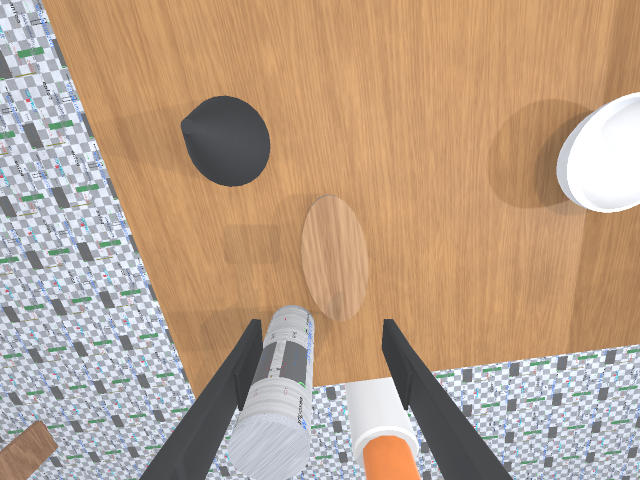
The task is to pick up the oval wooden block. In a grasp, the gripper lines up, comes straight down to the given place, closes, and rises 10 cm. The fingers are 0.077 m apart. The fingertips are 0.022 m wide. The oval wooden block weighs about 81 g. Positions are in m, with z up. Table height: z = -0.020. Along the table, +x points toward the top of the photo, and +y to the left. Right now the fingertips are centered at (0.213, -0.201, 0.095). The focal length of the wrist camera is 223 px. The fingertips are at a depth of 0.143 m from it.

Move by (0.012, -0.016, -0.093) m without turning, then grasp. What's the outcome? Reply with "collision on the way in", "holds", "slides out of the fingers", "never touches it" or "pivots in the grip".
never touches it

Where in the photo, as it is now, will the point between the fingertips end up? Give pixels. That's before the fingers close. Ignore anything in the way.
(336, 264)

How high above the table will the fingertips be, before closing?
0.022 m

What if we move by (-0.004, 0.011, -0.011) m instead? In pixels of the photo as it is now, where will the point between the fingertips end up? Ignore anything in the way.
(306, 328)

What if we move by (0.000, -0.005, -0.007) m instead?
(329, 327)

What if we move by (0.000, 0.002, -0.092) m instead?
(319, 275)
